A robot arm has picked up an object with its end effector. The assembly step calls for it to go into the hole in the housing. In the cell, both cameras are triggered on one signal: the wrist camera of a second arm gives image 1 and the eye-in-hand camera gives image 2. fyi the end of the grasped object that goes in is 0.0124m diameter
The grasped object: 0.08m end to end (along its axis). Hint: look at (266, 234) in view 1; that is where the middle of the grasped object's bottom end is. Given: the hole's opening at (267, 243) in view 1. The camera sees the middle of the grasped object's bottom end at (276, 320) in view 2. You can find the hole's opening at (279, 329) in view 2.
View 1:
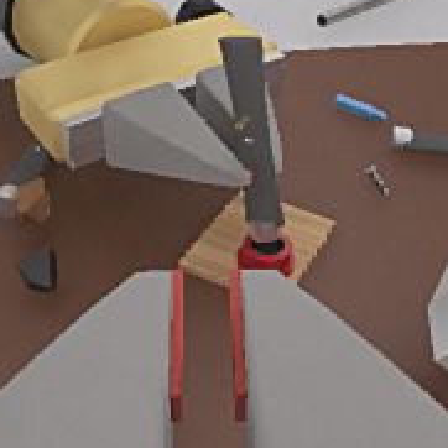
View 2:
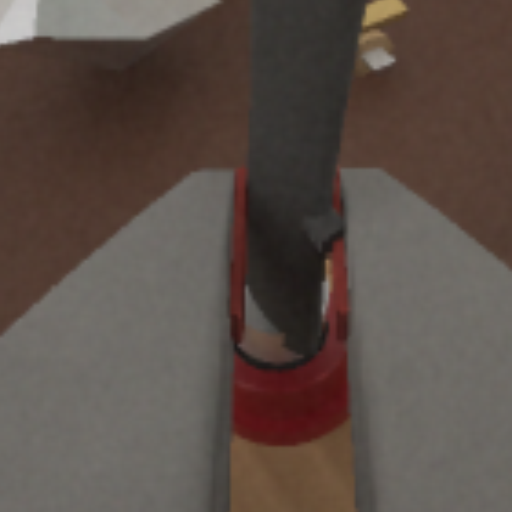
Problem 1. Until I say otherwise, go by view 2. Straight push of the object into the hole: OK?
No. Tilt the object's back end 6 deg left and 12 deg away from the camera, pivoting on its leading end. Shift the object 1 mm away from the camera. Then slide it straight in.
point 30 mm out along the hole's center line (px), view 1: (276, 180)
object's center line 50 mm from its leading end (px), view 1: (251, 117)
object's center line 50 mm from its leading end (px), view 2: (298, 57)
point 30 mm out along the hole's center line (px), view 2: (256, 167)
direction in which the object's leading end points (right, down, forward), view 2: [-0.05, 0.61, 0.79]
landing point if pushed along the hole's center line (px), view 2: (279, 338)
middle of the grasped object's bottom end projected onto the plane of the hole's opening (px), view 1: (265, 241)
